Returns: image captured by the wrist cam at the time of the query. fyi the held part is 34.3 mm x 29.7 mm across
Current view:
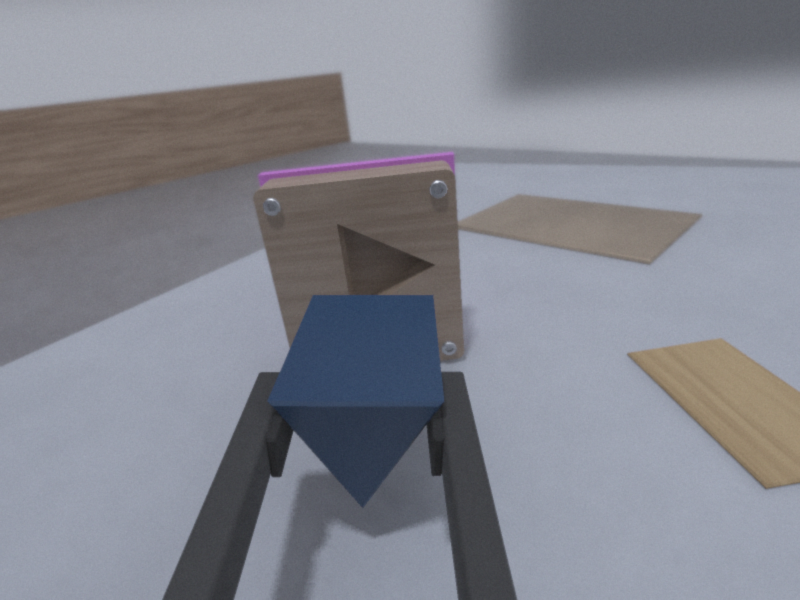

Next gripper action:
Turn the held part 25 degrees clockwise, as seen from its tail end. Move the held part 1.1 mm to the left and 7.3 mm toward the viewer. Then slide it straight in.
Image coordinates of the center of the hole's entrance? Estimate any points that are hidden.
x=375, y=270
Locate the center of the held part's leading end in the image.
x=374, y=324
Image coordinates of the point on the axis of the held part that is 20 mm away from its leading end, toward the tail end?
x=368, y=362
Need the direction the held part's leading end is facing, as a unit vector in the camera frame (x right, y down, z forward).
[0.02, -0.44, 0.90]
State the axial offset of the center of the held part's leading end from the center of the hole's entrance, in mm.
22.9
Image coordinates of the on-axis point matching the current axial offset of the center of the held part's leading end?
x=372, y=301
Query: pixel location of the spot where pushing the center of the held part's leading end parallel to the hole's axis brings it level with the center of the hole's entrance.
x=376, y=291
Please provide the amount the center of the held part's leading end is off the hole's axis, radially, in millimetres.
7.4
